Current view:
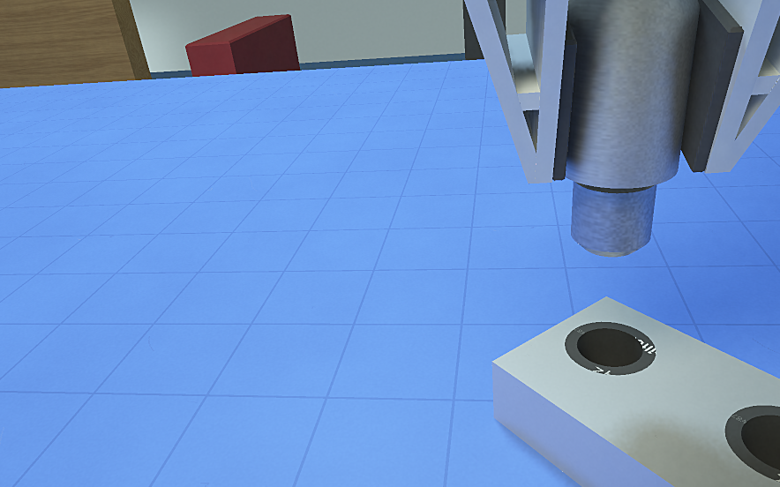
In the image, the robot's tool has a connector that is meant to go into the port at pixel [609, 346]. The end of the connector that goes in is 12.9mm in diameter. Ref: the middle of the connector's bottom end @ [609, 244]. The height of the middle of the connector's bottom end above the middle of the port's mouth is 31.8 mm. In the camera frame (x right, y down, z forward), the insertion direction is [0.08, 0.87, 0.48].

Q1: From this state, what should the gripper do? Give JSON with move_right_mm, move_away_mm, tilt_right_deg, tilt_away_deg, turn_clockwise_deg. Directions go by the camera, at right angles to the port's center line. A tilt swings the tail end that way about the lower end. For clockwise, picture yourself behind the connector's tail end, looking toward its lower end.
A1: {"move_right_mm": 1.5, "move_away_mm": 14.1, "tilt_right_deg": 0, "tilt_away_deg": 0, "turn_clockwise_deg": 0}
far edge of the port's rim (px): [610, 328]
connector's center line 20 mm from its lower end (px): [618, 129]
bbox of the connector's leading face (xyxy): [581, 232, 637, 257]
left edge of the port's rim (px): [577, 343]
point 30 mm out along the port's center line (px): [620, 219]
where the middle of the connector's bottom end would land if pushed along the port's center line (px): [598, 389]
